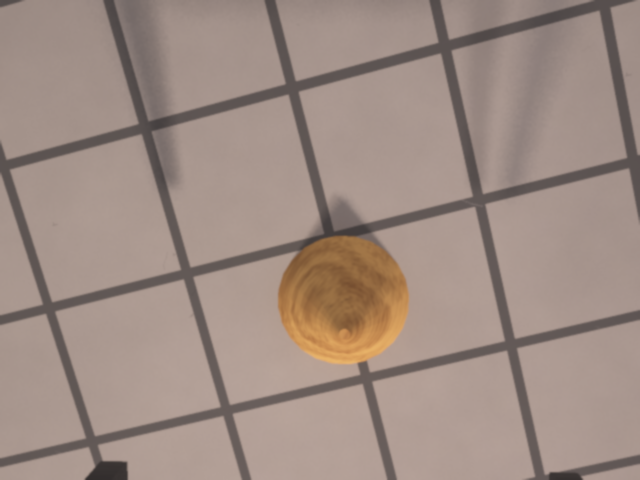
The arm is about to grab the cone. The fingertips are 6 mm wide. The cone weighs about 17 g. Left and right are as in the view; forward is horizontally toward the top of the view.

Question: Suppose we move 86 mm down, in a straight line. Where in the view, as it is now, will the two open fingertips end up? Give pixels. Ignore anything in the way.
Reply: (212, 352) and (462, 356)

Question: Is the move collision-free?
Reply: No

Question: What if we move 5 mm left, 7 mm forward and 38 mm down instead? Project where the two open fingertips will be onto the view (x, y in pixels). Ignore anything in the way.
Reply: (158, 382) and (482, 388)

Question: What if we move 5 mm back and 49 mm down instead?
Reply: (187, 401) and (487, 408)

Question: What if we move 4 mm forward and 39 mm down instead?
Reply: (177, 387) and (498, 393)
